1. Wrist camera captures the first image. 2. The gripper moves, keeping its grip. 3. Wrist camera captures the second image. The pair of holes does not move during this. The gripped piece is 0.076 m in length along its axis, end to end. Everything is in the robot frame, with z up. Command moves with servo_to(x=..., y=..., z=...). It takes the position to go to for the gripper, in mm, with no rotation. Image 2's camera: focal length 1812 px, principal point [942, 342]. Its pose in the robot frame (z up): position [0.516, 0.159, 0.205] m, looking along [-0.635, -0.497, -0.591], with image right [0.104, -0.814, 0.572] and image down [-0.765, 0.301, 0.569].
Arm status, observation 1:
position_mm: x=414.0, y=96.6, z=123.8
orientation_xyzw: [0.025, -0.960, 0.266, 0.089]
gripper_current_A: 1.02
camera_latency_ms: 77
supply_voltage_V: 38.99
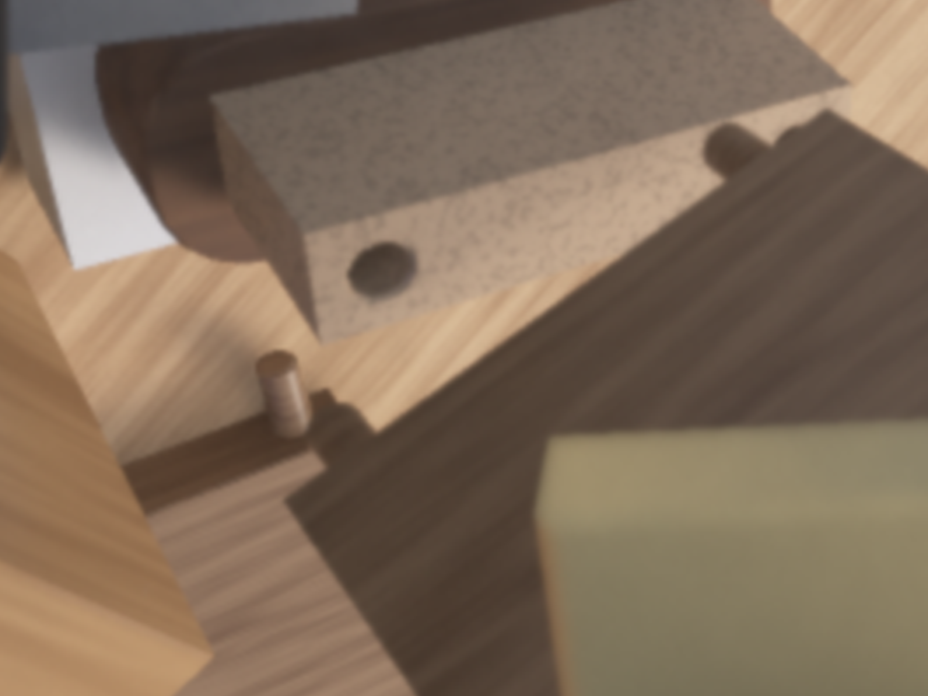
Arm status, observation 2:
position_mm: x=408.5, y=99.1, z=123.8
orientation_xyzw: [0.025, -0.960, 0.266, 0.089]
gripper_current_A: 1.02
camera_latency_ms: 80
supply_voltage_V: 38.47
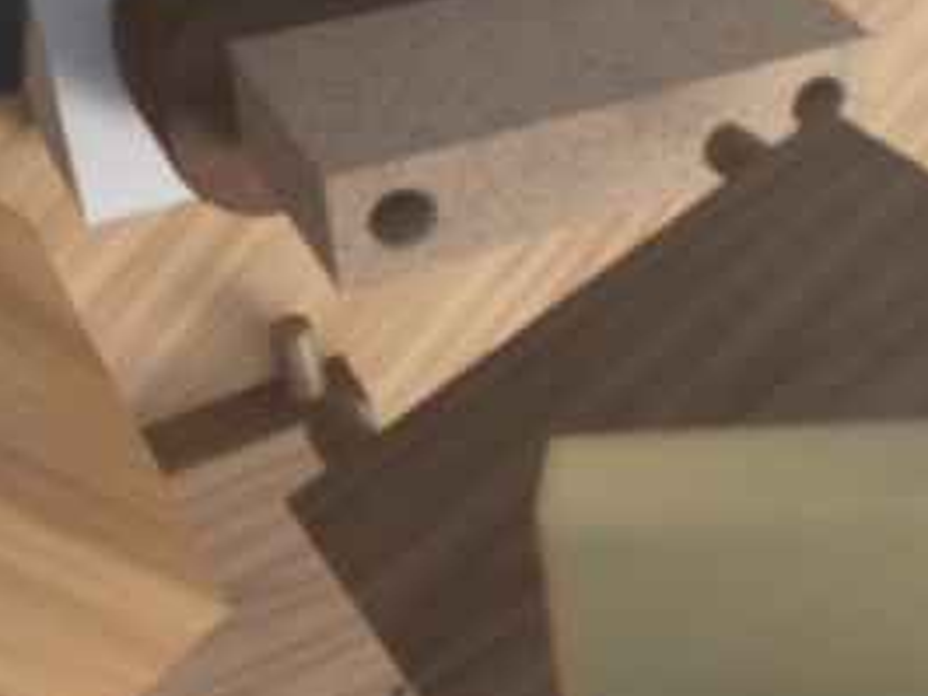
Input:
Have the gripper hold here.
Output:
servo_to(x=408.5, y=99.1, z=123.8)
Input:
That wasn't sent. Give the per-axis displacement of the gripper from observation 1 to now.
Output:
x=-5.5, y=2.5, z=0.0
